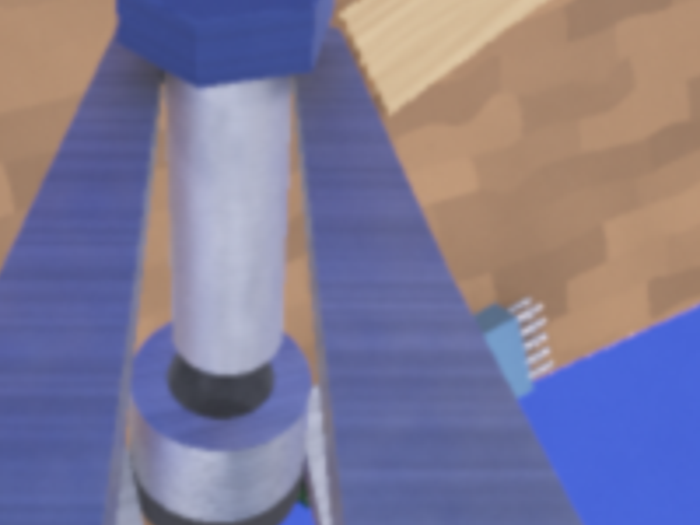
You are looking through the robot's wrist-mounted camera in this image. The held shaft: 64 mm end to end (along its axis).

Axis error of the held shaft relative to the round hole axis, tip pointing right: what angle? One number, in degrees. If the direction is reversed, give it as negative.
+2
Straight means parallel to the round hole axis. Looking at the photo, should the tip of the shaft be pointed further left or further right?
It should be pointed further left.
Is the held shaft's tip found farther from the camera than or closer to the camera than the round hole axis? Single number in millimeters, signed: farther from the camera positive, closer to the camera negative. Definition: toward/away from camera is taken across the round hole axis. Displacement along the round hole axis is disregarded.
-5.0
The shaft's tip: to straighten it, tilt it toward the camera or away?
Toward, by 2°.
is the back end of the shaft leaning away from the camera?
no
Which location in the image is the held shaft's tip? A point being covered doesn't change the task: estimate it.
[227, 331]
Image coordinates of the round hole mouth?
[220, 376]
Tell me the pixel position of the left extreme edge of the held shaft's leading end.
[173, 330]
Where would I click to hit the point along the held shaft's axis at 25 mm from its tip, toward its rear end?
[228, 207]
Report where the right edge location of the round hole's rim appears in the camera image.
[274, 378]
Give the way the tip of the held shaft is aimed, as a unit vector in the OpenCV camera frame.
[-0.01, 0.87, 0.49]
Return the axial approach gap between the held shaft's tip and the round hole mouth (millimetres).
15.1
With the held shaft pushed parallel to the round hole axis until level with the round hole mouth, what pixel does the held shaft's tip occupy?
[224, 400]
